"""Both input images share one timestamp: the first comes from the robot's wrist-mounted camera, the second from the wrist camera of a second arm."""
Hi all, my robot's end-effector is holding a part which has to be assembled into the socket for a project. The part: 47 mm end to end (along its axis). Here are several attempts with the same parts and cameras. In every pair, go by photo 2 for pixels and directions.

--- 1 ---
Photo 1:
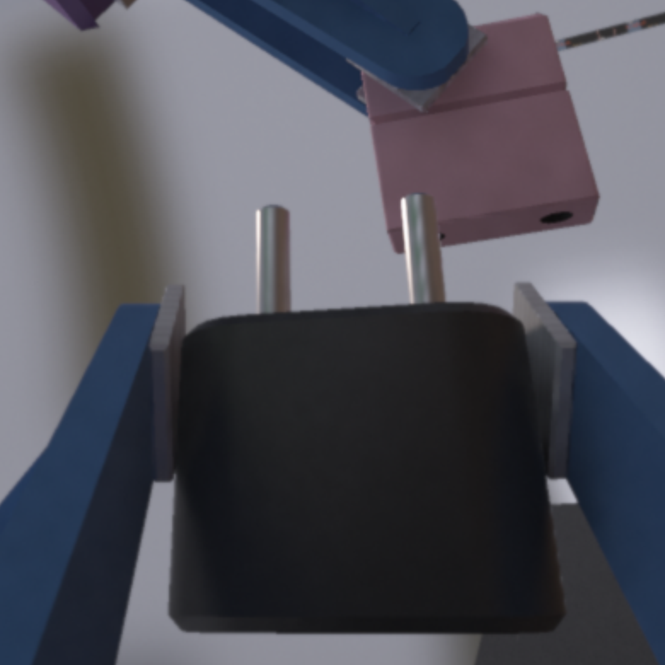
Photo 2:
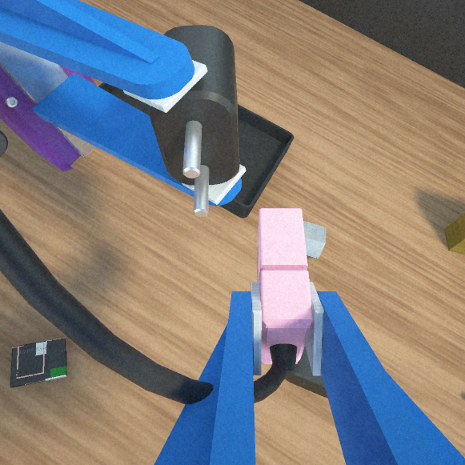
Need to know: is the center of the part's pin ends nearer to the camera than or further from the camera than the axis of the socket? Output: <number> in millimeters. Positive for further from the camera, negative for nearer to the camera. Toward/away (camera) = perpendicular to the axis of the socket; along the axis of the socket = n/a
-18.6
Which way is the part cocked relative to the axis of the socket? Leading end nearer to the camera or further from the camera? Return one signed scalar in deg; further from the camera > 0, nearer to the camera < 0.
4.4
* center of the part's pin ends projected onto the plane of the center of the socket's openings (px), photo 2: [196, 198]
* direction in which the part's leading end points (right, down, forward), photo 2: [0.04, 0.83, -0.56]

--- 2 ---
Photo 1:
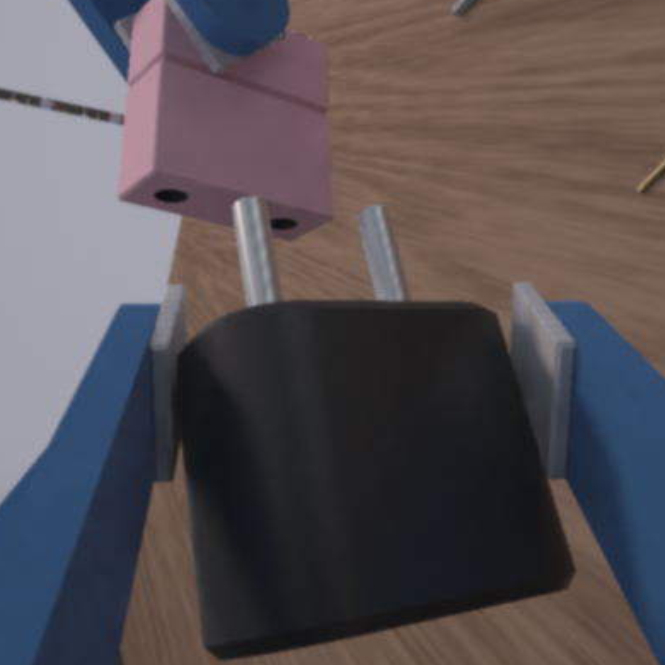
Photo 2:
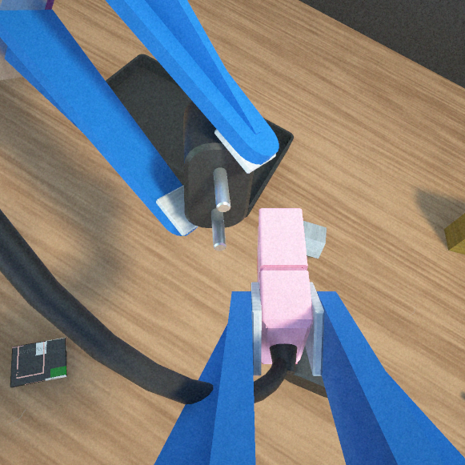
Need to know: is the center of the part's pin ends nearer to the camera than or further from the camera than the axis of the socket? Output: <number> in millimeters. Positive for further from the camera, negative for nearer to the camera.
2.4
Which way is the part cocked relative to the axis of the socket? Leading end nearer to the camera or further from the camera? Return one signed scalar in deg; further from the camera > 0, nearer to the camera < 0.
-6.8
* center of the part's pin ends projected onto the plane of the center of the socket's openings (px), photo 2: [221, 241]
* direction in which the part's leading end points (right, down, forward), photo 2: [0.11, 0.70, -0.70]
